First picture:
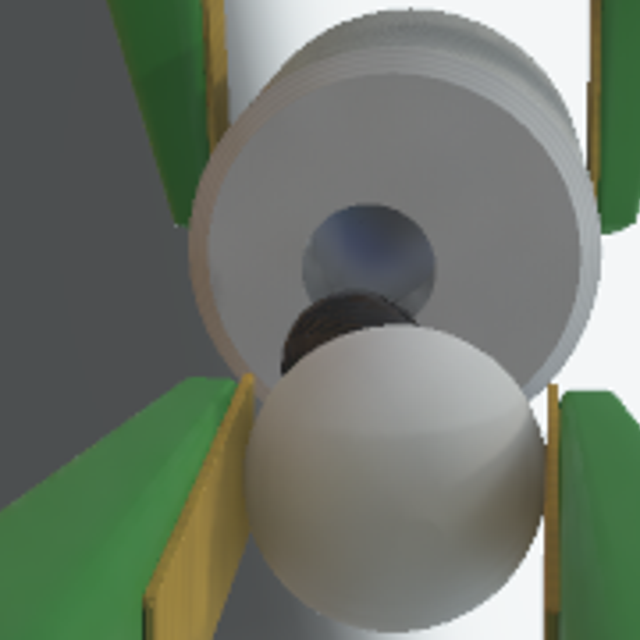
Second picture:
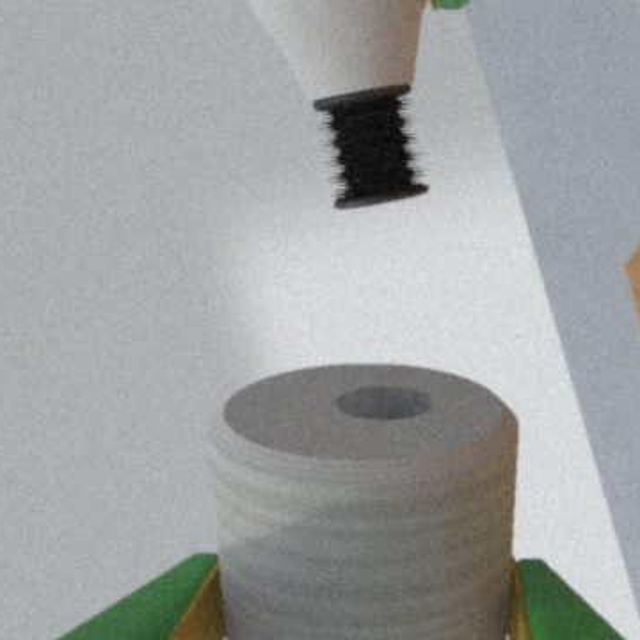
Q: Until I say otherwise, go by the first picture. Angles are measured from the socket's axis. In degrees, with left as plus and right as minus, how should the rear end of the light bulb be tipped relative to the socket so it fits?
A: +11°
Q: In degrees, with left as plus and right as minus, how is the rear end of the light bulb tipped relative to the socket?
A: -11°
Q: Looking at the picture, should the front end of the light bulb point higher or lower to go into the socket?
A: lower
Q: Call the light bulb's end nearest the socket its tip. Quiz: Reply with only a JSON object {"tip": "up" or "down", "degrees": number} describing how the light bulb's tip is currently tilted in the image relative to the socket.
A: {"tip": "up", "degrees": 4}
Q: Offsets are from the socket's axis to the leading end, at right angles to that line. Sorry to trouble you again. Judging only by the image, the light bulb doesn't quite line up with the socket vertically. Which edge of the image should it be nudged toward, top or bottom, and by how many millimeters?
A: Top, 2 mm
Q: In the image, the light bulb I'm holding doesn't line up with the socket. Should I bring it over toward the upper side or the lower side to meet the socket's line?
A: upper
